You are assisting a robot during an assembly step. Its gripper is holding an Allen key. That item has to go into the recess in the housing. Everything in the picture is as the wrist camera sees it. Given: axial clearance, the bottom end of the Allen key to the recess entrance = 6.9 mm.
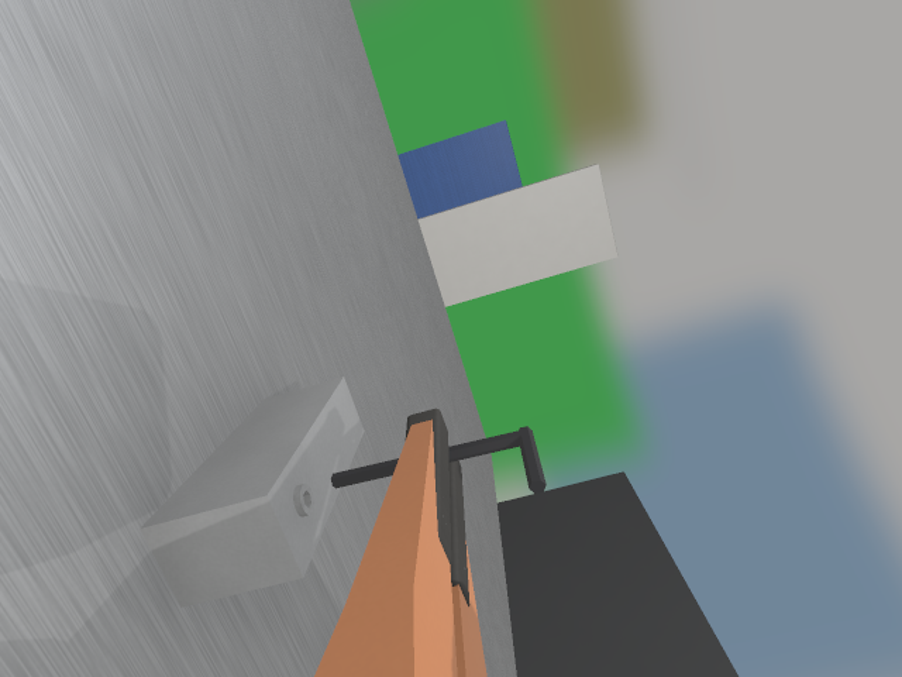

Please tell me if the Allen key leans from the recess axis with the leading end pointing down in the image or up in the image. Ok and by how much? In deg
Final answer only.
1.6 degrees up
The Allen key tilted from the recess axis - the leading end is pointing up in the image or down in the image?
up
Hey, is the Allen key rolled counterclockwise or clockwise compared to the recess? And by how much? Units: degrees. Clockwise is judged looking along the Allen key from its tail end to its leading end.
Unclear from this view: somewhere between 14.0 degrees clockwise and 28.0 degrees counterclockwise. A closer look or another angle would help.
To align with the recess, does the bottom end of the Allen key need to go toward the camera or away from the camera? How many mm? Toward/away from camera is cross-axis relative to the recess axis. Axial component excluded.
1.1 mm away
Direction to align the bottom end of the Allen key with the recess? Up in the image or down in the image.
down
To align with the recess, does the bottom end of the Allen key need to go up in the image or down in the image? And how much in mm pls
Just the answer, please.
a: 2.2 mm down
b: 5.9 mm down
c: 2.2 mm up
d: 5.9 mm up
a
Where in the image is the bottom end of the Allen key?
[333, 481]
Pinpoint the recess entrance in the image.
[307, 499]
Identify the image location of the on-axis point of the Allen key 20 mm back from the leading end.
[424, 460]
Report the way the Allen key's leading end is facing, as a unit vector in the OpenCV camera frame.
[-0.96, 0.24, 0.10]
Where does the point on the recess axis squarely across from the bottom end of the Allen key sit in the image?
[337, 491]
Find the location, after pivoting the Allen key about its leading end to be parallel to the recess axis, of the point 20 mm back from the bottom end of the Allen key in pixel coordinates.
[423, 457]
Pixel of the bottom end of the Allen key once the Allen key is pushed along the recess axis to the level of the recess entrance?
[303, 489]
